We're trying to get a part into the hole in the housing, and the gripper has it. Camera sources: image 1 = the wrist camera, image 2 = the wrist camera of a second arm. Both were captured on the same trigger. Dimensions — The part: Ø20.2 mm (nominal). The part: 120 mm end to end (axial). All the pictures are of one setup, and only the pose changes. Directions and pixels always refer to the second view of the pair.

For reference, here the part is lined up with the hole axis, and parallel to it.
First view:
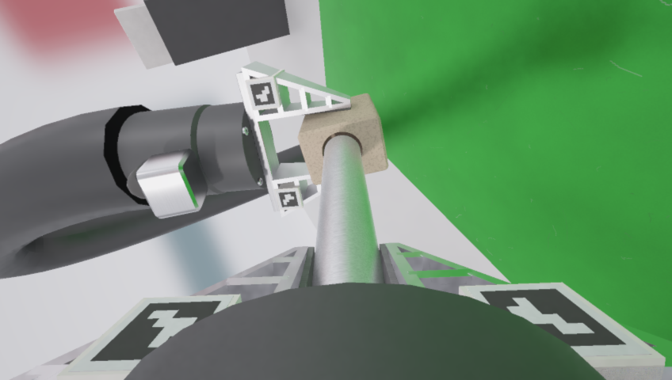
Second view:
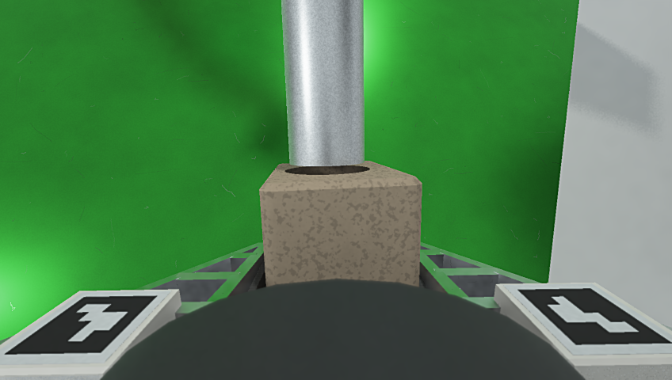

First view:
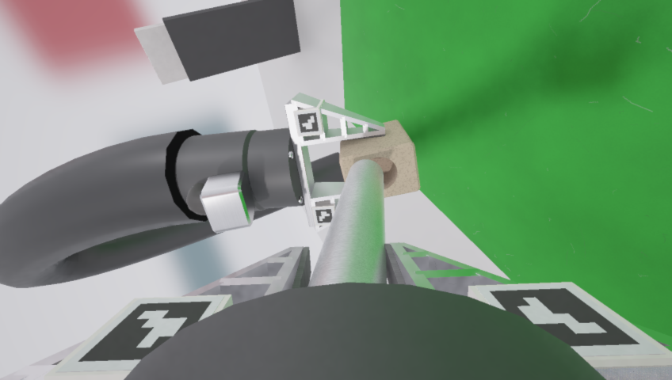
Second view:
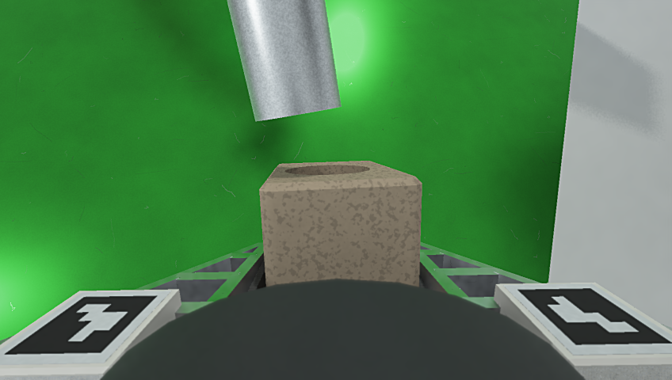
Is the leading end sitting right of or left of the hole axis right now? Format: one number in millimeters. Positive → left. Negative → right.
6.6
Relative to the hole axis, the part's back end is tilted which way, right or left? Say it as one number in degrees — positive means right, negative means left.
-8
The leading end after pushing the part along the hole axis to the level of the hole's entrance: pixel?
(301, 173)

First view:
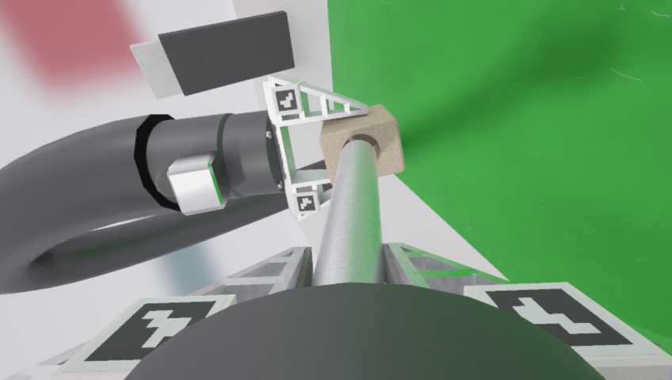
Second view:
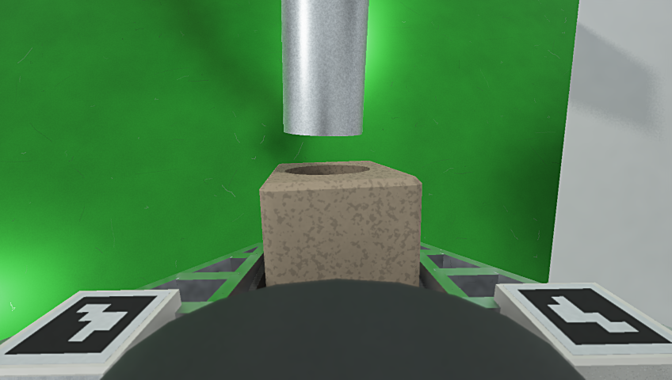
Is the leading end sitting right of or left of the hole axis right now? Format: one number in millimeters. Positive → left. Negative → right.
0.8
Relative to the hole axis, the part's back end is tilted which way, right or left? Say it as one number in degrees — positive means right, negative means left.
3
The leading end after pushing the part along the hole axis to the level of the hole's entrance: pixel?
(324, 170)

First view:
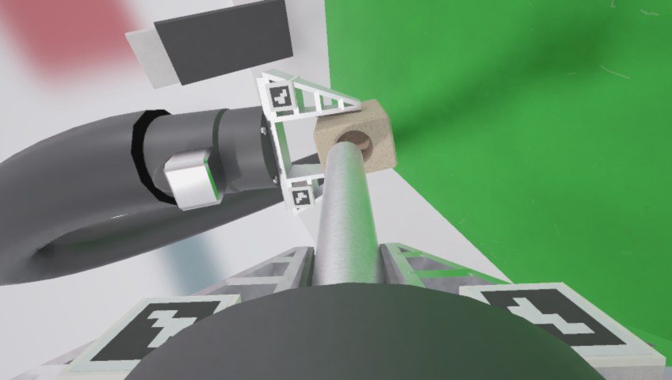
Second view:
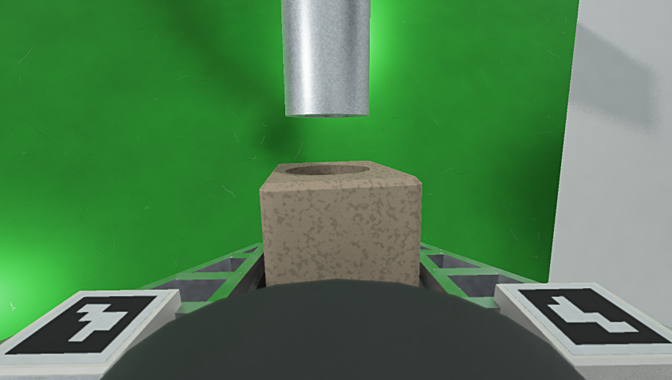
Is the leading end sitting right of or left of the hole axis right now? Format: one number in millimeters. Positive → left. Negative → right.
-0.4
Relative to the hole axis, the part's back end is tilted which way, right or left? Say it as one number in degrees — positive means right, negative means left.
1
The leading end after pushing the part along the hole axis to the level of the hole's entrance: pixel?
(329, 171)

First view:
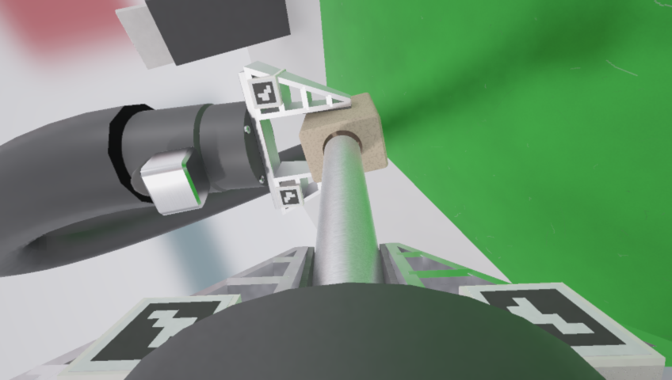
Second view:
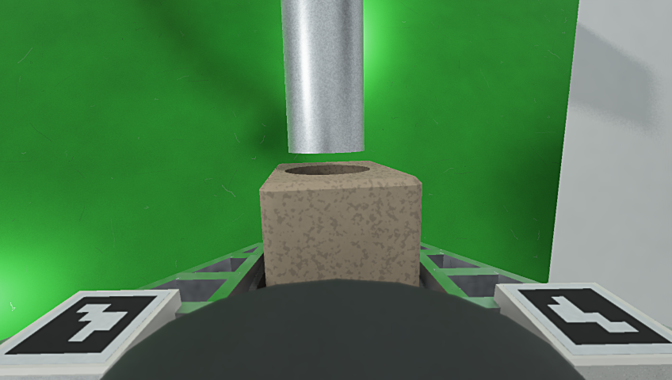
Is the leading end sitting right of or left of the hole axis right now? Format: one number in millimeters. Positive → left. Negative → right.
0.1
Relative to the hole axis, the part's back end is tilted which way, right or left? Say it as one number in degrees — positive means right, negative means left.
0
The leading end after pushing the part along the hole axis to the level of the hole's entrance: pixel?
(327, 169)

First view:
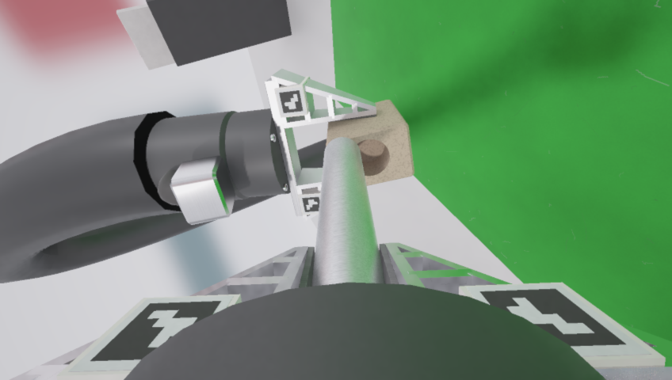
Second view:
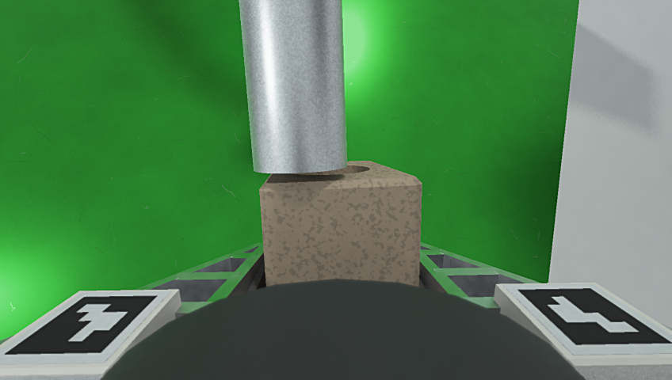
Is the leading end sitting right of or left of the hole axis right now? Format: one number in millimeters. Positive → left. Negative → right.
6.3
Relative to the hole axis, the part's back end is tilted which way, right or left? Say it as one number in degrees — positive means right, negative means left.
-1
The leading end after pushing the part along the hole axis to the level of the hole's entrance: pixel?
(301, 177)
